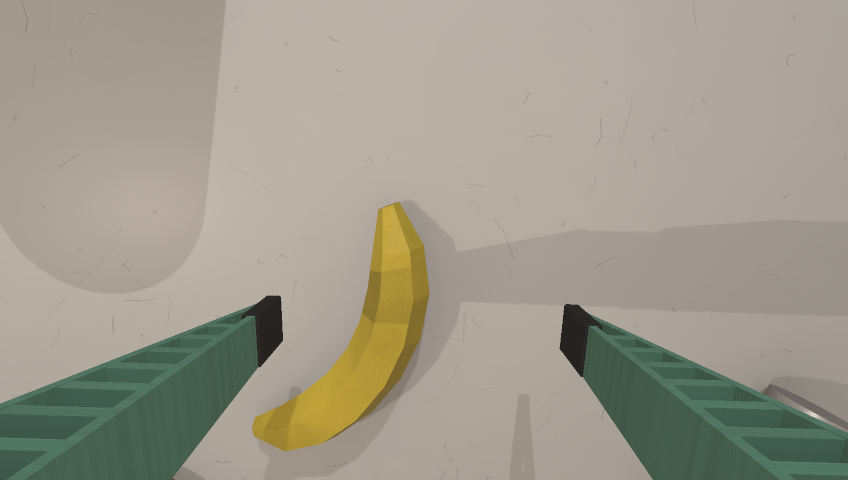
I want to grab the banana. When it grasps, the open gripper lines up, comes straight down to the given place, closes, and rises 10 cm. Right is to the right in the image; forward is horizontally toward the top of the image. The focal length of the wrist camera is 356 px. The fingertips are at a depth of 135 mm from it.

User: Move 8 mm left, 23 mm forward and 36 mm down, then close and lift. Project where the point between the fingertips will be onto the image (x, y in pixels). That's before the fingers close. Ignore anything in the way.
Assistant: [406, 244]

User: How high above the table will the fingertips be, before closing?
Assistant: 4 mm

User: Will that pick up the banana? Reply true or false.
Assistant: true

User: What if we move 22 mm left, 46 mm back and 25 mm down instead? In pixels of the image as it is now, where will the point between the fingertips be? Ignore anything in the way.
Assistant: [375, 391]

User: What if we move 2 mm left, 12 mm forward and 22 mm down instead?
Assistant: [417, 276]

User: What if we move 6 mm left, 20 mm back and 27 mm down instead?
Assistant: [408, 339]

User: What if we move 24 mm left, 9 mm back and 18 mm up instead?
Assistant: [350, 369]

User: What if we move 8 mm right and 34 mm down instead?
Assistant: [440, 293]

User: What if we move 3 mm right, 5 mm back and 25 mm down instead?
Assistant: [429, 310]

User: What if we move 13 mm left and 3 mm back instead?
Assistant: [388, 330]
